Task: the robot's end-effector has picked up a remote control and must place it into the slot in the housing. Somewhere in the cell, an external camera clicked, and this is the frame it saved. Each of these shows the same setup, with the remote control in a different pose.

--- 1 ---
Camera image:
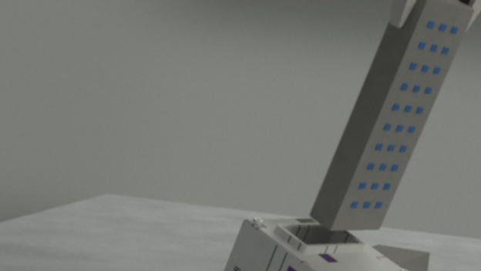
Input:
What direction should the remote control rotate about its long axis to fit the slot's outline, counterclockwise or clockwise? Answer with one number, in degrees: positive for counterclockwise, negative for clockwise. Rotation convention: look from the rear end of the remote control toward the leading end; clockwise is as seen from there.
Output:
0
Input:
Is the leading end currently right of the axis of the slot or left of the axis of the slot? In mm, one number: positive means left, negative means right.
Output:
-9.5
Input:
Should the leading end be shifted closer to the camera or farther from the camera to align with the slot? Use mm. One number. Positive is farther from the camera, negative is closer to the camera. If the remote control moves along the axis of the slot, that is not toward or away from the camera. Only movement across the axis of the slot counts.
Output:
-11.9
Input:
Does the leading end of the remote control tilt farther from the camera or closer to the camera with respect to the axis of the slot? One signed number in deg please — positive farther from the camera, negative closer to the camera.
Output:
0
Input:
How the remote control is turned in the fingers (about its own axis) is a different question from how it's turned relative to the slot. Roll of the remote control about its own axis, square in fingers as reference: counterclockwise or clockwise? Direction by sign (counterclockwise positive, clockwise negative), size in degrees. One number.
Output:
0
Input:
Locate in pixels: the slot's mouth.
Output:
(322, 234)
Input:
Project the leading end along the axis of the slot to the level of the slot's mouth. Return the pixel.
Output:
(339, 234)
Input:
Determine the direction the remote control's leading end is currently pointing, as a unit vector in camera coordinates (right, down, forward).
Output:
[-0.37, 0.88, 0.29]

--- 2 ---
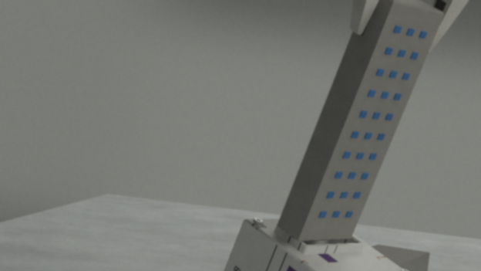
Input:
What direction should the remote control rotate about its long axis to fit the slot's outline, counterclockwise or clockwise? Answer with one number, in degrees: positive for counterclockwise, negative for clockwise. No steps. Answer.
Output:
1
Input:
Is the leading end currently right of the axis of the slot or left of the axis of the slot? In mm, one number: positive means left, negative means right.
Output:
4.3
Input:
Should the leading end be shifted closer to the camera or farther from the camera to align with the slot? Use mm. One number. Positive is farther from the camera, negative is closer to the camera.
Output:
5.4
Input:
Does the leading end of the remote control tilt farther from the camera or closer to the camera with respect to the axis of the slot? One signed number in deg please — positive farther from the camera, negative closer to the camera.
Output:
0
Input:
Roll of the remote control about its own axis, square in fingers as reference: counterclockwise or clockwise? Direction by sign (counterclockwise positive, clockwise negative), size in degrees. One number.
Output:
8
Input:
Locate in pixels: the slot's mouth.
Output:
(322, 234)
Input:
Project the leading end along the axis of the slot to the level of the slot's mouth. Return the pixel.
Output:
(313, 234)
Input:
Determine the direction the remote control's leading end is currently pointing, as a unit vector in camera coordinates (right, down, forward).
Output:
[-0.36, 0.89, 0.29]

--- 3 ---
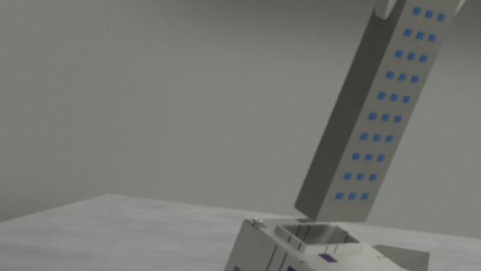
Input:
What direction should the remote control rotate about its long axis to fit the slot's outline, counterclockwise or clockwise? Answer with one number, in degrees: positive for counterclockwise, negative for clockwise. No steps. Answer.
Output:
0
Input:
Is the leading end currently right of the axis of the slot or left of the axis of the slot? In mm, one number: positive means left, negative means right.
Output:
0.0
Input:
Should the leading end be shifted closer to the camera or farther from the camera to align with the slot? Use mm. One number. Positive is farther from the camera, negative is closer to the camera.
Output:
0.0
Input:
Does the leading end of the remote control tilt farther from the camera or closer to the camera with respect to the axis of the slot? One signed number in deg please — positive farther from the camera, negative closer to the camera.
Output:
0
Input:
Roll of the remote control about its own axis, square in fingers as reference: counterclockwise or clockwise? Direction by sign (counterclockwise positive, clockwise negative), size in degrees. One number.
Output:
0
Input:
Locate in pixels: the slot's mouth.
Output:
(322, 234)
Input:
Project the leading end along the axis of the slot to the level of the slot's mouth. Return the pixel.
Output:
(322, 234)
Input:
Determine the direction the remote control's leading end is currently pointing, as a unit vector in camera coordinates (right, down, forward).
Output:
[-0.37, 0.88, 0.29]
